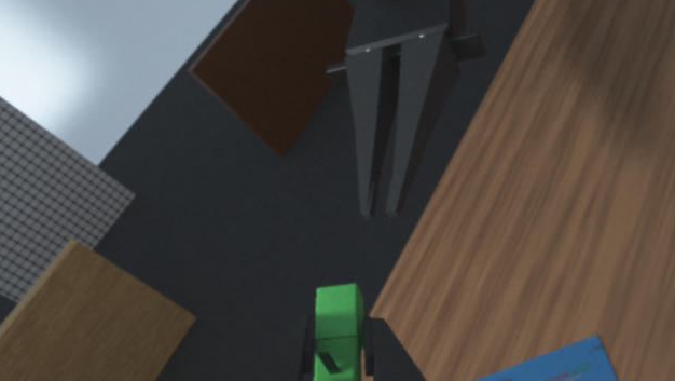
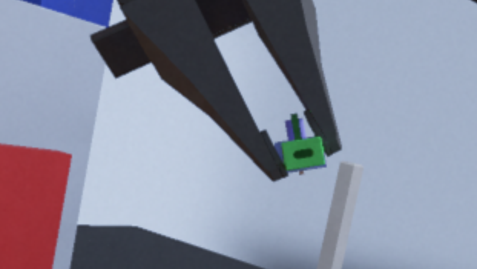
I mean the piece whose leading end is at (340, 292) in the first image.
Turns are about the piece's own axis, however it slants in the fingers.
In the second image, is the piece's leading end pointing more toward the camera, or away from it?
Toward
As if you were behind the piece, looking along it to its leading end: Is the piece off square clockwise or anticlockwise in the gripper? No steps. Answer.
Anticlockwise
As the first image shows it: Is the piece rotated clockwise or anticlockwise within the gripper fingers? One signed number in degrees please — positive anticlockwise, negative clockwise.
16
